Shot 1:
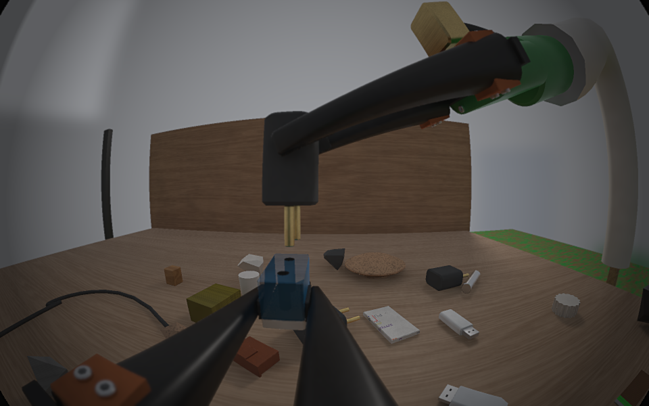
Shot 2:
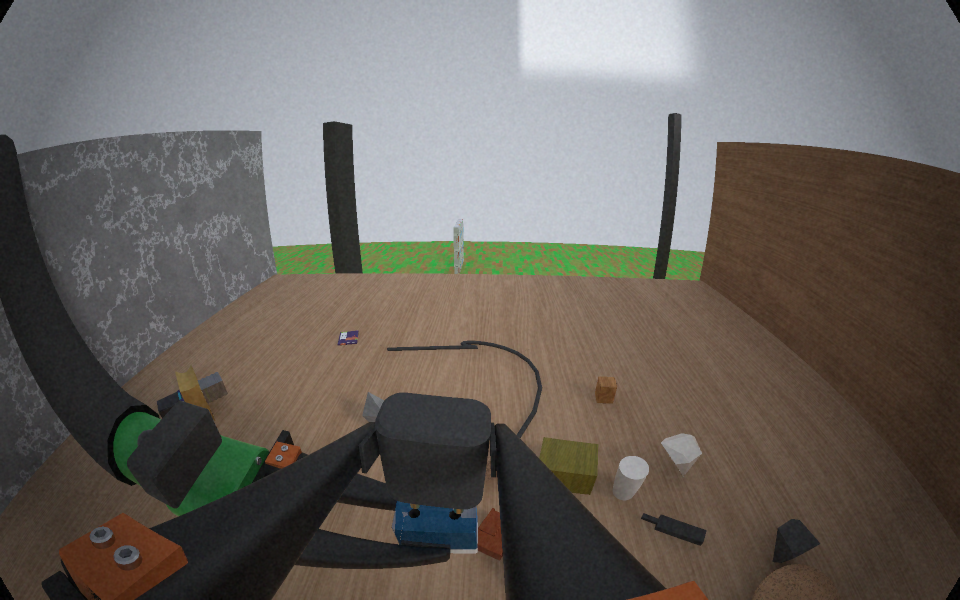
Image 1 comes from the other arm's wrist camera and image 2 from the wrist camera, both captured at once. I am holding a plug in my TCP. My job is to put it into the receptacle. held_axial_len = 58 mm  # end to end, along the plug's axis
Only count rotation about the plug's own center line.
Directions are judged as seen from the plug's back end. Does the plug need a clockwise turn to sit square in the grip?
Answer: no
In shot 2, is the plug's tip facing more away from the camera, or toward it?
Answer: away
